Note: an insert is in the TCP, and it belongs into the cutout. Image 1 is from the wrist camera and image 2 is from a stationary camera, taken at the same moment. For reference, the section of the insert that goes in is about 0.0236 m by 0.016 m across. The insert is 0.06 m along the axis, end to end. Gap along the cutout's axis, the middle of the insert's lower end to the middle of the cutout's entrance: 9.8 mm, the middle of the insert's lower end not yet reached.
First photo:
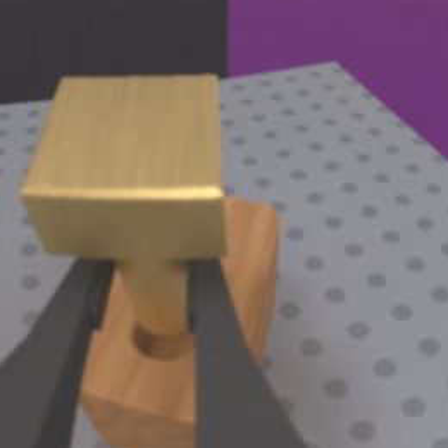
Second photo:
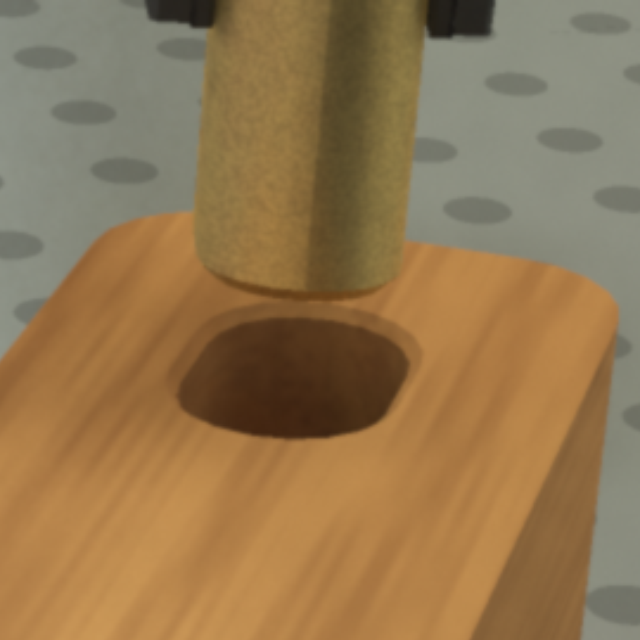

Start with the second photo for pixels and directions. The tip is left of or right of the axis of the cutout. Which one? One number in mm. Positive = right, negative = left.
-0.6

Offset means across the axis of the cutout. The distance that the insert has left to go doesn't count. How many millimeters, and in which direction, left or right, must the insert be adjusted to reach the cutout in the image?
0.6 mm, right

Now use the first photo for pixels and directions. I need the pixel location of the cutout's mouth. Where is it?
(167, 321)

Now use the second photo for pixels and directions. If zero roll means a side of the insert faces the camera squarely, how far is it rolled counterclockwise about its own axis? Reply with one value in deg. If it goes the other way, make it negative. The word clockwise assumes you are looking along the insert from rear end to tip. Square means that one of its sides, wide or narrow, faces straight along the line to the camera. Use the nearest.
4.5

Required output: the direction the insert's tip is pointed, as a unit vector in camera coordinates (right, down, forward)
[-0.07, 0.89, 0.45]

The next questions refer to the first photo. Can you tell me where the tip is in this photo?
(166, 298)

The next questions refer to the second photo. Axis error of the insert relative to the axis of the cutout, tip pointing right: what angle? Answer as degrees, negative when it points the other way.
-1.1

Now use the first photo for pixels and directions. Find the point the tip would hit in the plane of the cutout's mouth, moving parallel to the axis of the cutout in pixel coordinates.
(170, 318)

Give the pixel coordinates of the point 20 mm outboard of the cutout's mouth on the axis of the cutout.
(159, 278)

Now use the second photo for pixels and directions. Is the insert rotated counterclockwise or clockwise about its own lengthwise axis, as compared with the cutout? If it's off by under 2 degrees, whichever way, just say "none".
Counterclockwise

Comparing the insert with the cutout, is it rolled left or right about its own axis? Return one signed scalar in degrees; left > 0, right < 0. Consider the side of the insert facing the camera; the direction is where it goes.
-17.2

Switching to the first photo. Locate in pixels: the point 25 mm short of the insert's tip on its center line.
(152, 243)

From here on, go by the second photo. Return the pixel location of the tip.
(294, 259)

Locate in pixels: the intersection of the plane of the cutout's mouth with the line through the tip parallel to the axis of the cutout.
(287, 373)

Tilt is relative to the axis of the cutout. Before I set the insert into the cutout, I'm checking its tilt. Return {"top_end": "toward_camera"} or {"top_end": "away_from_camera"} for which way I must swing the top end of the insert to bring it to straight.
{"top_end": "toward_camera"}

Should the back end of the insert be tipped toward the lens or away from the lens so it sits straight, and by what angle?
Toward the lens, 6.3°

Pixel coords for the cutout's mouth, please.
(295, 367)

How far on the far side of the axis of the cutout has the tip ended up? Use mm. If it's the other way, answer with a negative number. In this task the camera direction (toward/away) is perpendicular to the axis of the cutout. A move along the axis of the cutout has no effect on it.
-1.2

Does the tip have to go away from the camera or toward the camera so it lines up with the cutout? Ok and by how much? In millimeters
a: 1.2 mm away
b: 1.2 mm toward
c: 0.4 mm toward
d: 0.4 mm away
a

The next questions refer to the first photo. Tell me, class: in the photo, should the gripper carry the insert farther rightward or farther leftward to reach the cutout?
It should carry it farther leftward.

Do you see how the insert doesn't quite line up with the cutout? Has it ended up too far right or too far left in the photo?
It's ended up too far right.

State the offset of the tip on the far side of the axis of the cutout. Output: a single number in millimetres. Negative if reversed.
1.0

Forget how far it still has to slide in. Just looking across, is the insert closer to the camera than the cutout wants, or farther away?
farther away
